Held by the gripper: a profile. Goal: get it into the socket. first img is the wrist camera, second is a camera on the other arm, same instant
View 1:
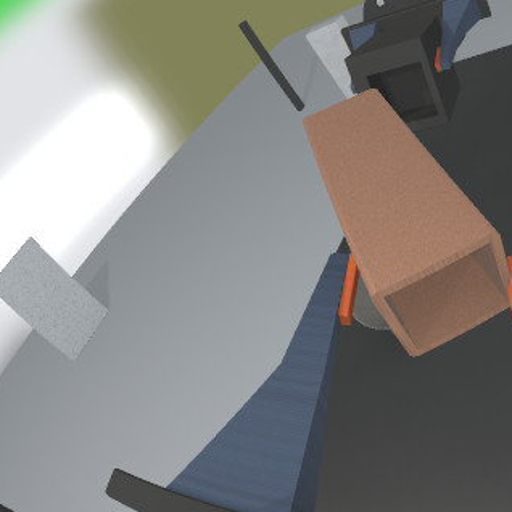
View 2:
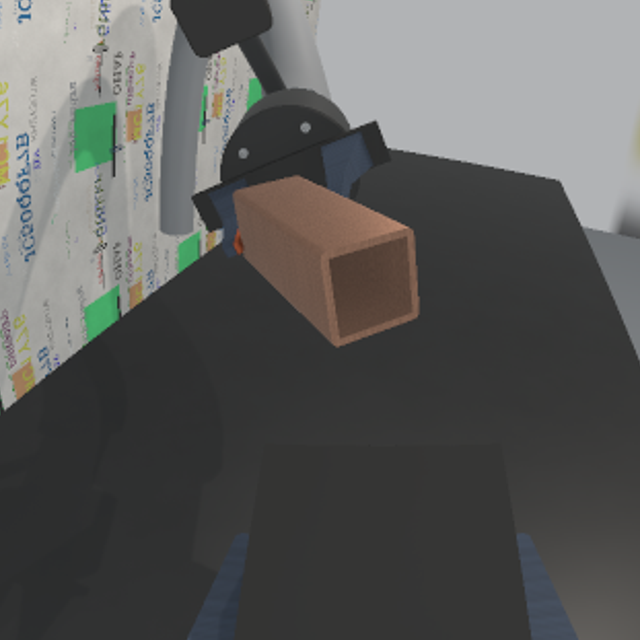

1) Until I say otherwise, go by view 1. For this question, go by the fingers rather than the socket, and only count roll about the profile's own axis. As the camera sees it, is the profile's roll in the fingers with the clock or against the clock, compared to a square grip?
against the clock

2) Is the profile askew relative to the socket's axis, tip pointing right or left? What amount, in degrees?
Left, 33 deg

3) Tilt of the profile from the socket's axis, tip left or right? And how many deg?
Left, 33 deg

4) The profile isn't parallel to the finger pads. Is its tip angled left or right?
Left

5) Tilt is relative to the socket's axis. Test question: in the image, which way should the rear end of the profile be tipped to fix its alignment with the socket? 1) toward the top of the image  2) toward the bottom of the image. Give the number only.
1

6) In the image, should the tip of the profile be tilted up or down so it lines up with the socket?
down

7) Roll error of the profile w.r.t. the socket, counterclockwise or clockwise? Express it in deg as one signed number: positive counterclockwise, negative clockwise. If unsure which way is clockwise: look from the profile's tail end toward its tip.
-2

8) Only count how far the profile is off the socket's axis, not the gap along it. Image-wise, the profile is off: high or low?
High

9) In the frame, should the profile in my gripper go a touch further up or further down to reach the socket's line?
down

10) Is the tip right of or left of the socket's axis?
Left
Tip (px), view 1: [352, 135]
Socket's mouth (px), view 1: [402, 95]
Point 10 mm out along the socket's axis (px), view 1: [397, 103]
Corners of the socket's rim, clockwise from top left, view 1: [366, 76], [420, 61], [439, 115], [385, 127]
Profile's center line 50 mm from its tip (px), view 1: [397, 214]
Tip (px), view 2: [373, 287]
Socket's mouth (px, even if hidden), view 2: [371, 518]
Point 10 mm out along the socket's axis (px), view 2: [371, 481]
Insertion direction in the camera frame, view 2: [0.00, 0.57, -0.82]
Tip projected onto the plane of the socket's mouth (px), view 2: [369, 493]
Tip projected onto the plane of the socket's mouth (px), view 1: [396, 77]

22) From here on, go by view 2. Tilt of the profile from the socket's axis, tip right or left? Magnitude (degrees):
Right, 30 deg

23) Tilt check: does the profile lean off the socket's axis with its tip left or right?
Right
